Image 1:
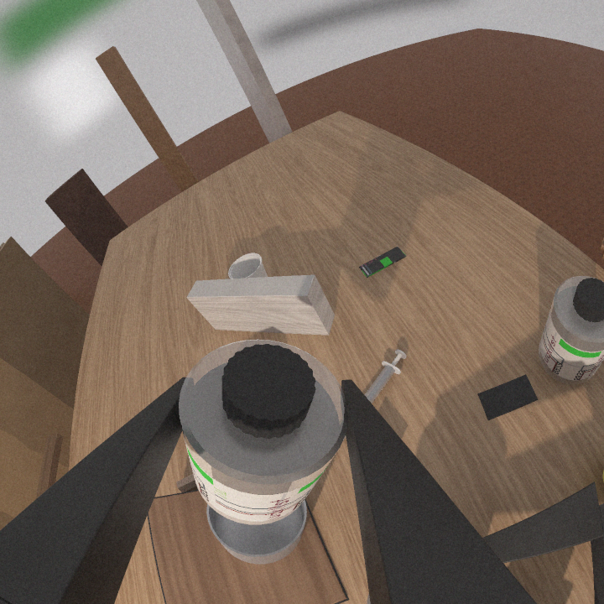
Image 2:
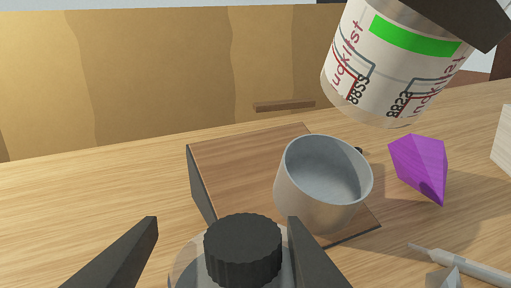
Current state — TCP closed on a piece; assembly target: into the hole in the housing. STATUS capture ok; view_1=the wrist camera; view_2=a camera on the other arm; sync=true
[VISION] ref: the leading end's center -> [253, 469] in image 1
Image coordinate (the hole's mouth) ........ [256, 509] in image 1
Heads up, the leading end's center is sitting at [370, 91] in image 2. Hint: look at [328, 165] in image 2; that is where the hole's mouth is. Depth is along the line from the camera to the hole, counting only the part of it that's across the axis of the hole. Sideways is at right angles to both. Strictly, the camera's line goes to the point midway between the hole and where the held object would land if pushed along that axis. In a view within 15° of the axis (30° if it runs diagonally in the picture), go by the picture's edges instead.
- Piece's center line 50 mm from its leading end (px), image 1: [261, 422]
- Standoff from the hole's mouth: 66.1 mm
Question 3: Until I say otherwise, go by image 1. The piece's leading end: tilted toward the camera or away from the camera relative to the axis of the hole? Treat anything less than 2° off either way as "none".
Away
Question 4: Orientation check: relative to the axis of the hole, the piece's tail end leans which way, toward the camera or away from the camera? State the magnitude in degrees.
Toward, 3°
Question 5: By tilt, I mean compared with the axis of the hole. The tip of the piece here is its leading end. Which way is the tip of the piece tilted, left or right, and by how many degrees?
Left, 6 degrees
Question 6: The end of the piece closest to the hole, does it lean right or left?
It leans left.
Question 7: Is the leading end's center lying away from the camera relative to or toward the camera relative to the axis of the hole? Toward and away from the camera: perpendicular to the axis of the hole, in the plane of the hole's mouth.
Away
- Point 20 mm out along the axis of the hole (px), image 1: [254, 500]
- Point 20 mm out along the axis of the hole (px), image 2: [337, 146]
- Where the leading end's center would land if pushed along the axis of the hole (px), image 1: [259, 507]
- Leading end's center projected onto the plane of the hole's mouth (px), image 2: [331, 167]
